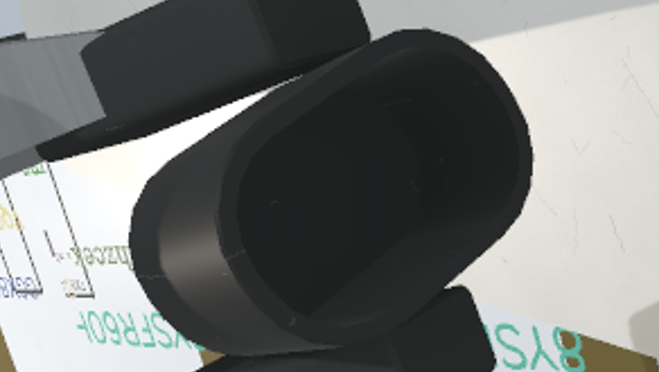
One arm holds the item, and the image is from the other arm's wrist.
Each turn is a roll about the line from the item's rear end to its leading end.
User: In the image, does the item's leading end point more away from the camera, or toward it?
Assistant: toward
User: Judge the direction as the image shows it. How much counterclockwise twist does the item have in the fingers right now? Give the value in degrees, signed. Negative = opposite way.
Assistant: 15
